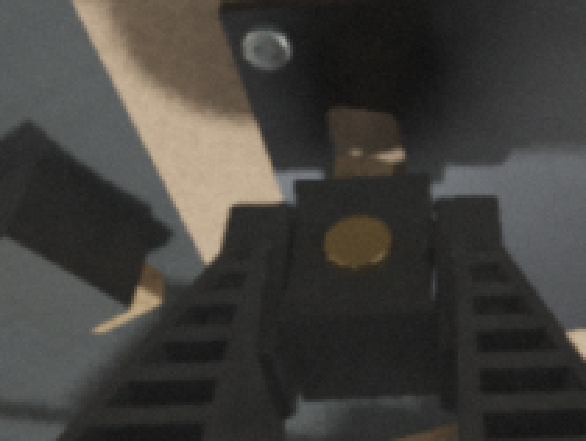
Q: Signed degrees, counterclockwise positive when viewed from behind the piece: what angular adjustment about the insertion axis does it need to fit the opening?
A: +3
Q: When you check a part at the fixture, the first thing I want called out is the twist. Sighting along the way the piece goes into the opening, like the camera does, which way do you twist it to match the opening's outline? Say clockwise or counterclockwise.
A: counterclockwise
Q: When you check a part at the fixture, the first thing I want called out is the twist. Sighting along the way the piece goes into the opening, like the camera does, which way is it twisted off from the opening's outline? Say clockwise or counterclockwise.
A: clockwise
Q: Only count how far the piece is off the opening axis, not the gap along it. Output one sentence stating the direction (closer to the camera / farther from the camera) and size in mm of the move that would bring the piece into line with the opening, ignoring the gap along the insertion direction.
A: Move it 1.7 mm closer to the camera.
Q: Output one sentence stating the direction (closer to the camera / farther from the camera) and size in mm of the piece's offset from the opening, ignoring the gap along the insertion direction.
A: The piece is 1.7 mm farther from the camera.
